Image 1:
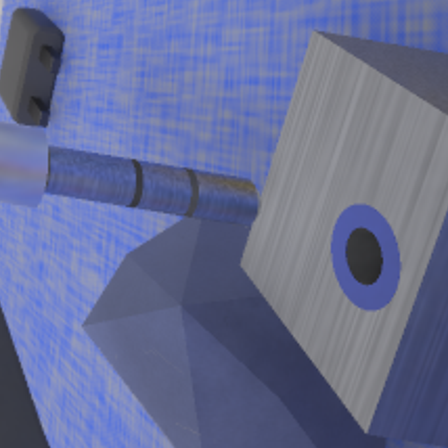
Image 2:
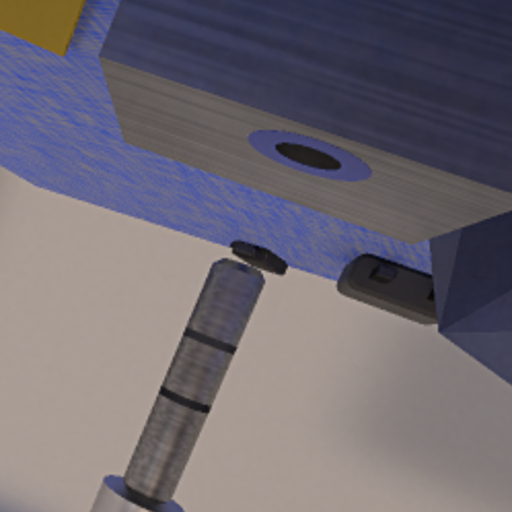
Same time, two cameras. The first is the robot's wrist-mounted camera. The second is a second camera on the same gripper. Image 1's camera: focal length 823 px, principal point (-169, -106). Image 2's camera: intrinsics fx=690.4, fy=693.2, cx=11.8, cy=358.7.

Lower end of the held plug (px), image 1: (252, 203)
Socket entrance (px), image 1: (363, 256)
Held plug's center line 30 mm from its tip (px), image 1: (36, 167)
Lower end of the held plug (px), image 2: (242, 264)
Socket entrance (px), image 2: (307, 156)
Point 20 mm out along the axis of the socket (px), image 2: (228, 333)
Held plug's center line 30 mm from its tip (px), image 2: (144, 495)
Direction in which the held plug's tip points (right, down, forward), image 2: [0.35, -0.92, -0.15]
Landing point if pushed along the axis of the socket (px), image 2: (285, 166)
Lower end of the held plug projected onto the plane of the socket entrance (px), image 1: (337, 217)
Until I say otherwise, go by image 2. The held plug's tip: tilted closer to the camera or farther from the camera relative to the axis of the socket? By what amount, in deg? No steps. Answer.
Closer, 1°
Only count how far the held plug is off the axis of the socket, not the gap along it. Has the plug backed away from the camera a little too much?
Yes
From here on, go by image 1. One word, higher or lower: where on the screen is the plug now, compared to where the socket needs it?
higher
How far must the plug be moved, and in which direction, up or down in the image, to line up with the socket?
4.3 mm down
